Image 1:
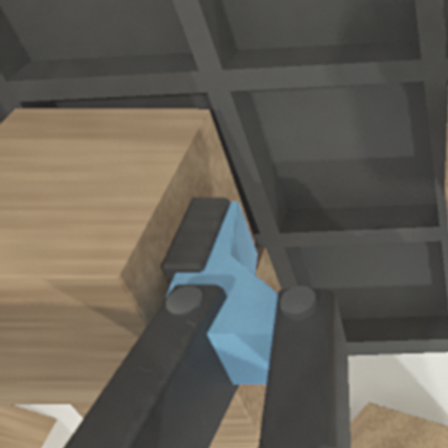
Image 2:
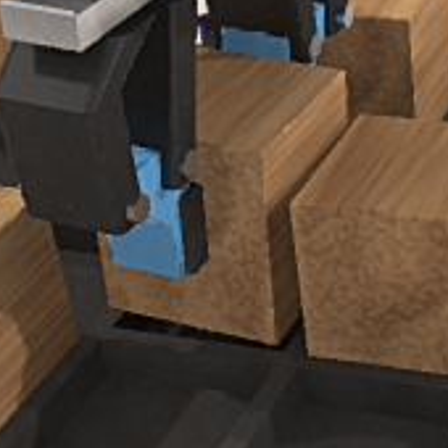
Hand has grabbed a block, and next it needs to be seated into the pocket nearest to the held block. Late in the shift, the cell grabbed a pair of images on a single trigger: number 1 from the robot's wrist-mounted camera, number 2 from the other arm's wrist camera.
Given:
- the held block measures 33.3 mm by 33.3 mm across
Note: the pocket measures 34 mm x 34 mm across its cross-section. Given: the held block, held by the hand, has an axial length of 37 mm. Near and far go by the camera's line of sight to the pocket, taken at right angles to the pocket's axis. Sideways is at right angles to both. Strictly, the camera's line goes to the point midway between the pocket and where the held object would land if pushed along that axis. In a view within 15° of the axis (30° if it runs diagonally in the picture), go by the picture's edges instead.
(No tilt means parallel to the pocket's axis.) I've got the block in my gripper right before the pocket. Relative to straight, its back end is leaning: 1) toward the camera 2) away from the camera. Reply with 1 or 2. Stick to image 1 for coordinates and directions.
2
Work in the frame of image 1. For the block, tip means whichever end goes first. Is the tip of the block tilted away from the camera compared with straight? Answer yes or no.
no
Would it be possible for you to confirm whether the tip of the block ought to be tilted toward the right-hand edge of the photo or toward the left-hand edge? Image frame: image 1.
It ought to be tilted toward the right-hand edge.
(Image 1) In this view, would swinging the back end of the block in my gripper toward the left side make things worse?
No
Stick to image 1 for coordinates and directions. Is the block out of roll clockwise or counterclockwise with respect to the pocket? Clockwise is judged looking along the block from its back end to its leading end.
Clockwise
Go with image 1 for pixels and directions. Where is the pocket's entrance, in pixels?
[150, 173]
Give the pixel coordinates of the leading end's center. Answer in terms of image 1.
[147, 180]
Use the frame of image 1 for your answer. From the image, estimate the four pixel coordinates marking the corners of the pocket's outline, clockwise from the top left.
[18, 101], [207, 92], [260, 234], [103, 240]
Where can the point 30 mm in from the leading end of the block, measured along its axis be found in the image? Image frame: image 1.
[73, 308]
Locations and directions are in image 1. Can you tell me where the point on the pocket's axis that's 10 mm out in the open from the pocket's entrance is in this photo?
[128, 207]
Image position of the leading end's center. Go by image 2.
[234, 279]
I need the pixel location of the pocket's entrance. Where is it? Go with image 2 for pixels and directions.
[234, 289]
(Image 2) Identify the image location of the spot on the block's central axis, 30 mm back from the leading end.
[220, 133]
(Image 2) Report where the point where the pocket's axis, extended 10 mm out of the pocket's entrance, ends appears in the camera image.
[227, 242]
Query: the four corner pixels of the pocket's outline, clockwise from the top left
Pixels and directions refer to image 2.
[190, 234], [351, 253], [284, 351], [110, 327]
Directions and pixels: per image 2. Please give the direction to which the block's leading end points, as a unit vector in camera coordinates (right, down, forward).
[0.01, 0.80, 0.60]
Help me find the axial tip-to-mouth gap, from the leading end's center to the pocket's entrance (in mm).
2 mm
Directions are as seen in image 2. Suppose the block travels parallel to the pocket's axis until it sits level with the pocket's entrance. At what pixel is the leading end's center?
[235, 288]
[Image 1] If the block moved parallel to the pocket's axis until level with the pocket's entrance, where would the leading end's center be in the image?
[151, 174]
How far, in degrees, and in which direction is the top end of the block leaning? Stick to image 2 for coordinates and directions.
3° to the right
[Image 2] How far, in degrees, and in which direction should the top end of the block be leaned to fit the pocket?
3° to the left
